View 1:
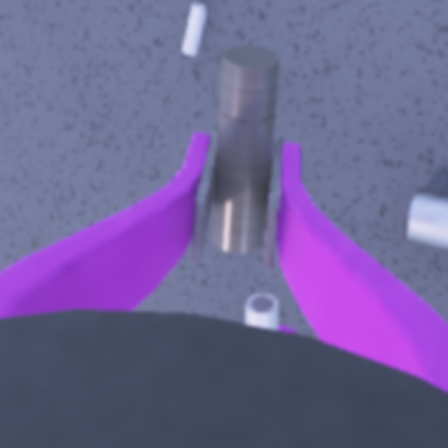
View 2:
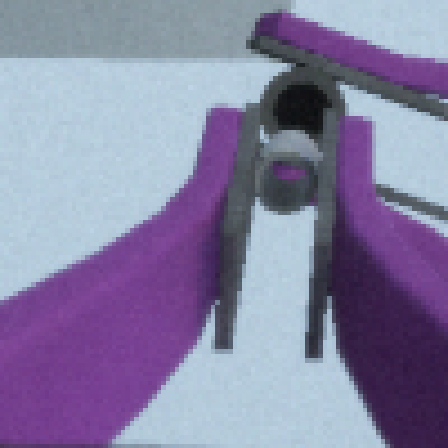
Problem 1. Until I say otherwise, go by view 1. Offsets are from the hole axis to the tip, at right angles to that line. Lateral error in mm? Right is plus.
5.5 mm
